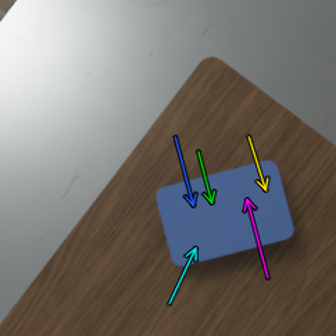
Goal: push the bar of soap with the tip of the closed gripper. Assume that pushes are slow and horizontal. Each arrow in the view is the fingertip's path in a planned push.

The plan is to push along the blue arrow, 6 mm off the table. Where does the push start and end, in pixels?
From (175, 136) to (193, 205)

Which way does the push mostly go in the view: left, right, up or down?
down

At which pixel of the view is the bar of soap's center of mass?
(222, 213)

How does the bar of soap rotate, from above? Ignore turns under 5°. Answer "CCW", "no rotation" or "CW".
CCW
